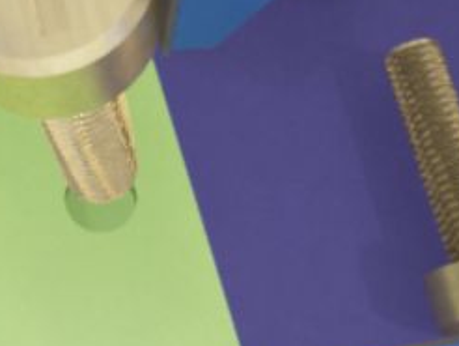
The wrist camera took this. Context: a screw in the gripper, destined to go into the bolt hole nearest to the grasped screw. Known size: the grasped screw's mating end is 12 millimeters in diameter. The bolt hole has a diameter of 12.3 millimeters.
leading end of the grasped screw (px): [100, 169]
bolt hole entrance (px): [100, 197]
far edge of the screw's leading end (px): [102, 135]
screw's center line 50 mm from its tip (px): [50, 6]
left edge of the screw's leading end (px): [64, 169]
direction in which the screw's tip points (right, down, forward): [0.15, 0.34, 0.93]
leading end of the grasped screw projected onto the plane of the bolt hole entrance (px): [100, 192]
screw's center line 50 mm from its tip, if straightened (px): [106, 1]

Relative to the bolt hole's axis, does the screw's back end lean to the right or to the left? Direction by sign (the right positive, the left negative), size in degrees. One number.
-7

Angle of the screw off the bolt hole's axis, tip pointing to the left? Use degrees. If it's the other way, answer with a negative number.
-7

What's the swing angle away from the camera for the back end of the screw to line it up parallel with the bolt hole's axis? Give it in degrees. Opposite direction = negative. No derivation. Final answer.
+1
